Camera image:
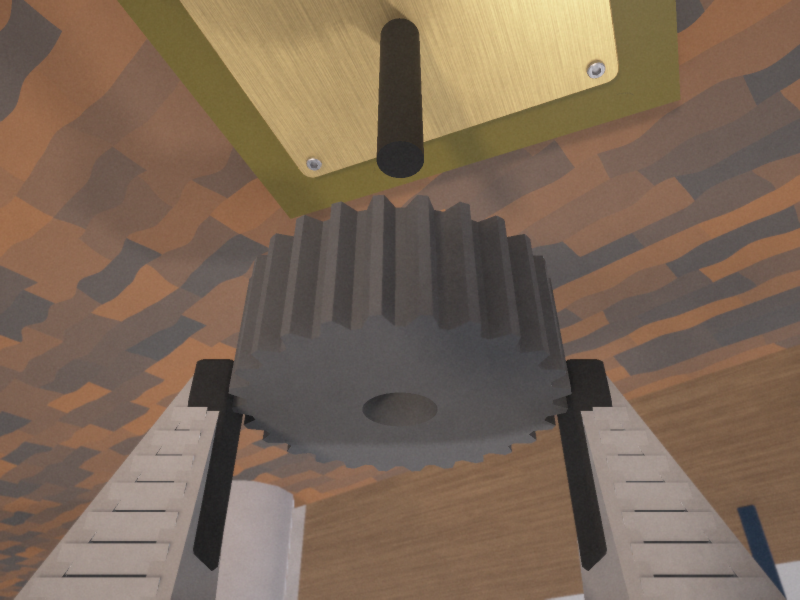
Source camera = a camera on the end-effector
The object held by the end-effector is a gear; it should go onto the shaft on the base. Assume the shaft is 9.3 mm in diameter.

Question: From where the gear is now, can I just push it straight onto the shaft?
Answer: Yes. It's lined up and straight, so slide it straight on.
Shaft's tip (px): (400, 160)
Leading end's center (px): (400, 302)
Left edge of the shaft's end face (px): (376, 160)
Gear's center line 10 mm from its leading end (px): (400, 355)
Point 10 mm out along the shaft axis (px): (400, 196)
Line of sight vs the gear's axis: 54 degrees
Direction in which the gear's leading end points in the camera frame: [0.00, -0.81, 0.59]
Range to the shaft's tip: 12.2 cm
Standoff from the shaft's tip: 34.3 mm
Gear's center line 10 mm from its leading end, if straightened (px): (400, 355)
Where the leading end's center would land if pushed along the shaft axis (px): (399, 160)
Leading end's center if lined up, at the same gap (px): (400, 302)
